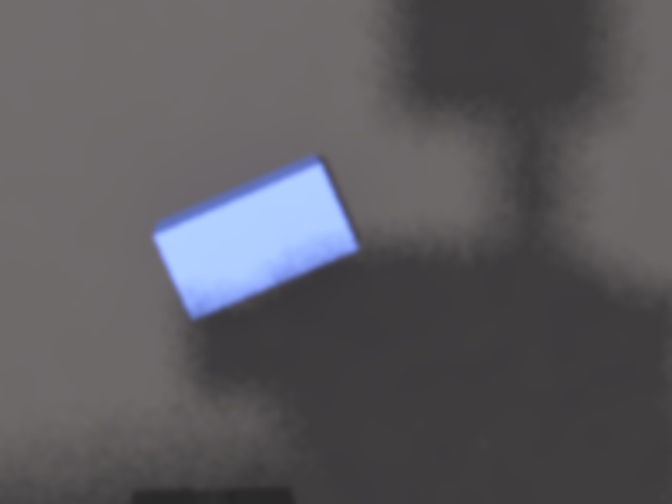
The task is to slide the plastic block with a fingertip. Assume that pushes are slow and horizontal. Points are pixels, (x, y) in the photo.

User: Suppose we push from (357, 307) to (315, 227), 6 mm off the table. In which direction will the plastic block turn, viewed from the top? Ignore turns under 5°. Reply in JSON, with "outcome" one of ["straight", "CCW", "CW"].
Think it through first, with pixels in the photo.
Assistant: In the photo, it goes mostly up.
The center of mass is at (255, 235).
The push's line passes right of the center of mass.
Pushing up, right of the center of mass, turns it counterclockwise.
Answer: {"outcome": "CCW"}
